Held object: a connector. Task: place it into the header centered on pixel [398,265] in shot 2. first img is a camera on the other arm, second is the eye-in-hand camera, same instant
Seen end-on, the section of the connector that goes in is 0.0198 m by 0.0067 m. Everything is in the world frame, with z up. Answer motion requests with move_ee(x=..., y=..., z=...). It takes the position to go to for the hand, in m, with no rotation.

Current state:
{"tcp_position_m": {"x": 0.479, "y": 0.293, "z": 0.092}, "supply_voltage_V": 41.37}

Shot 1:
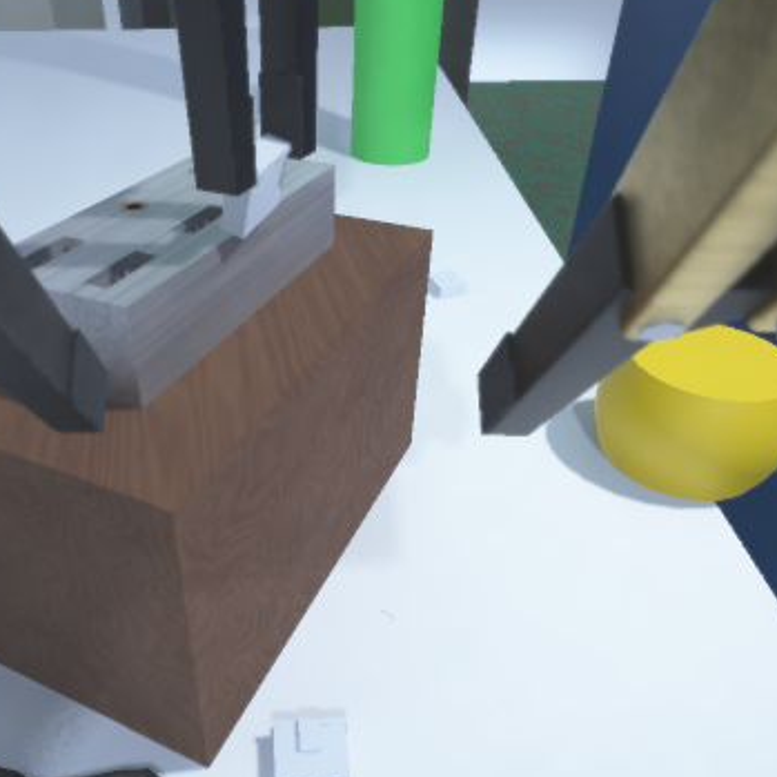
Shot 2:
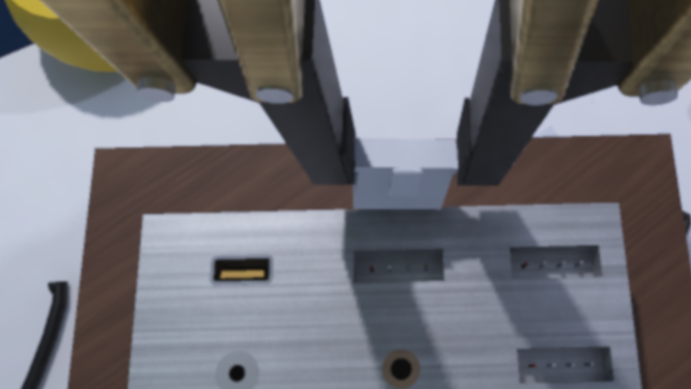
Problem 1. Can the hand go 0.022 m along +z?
move_ee(x=0.479, y=0.293, z=0.114)
